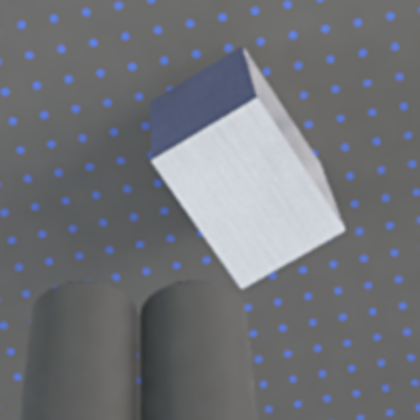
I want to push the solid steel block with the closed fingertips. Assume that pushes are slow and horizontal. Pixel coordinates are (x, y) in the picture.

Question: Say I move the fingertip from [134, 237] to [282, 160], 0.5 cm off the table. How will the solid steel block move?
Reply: It slides, and turns counterclockwise by about 60° (seen from above).
